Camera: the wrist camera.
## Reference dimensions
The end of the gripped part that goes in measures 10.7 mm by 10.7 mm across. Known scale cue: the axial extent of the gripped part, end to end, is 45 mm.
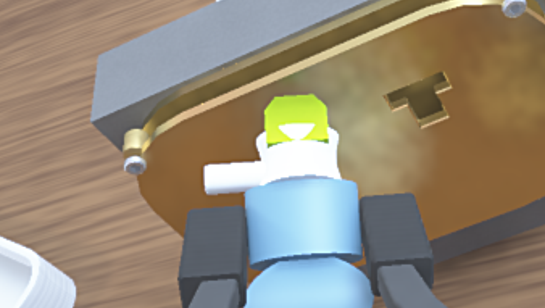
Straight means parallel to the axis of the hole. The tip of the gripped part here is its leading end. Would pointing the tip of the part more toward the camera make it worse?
Yes
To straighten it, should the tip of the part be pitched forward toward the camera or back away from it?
The tip should be pitched back away from the camera.
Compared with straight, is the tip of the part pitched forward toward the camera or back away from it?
The tip is pitched forward toward the camera.
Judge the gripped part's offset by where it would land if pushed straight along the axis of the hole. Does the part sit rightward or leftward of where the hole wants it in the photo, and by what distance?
Leftward, 24.1 mm
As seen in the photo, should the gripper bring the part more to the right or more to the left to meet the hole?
It should bring it more to the right.
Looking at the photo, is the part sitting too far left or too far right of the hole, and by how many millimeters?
Too far left, 24.1 mm
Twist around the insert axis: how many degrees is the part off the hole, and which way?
24°, clockwise
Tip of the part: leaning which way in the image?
Right
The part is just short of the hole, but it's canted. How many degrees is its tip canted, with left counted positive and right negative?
-4°
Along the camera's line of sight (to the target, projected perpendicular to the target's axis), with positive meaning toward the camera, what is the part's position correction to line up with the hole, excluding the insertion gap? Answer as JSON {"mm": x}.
{"mm": -12.0}
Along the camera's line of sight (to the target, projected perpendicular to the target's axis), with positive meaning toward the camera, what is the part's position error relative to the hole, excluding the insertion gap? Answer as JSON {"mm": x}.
{"mm": 12.0}
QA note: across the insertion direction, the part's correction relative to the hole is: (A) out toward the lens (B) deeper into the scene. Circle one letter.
B
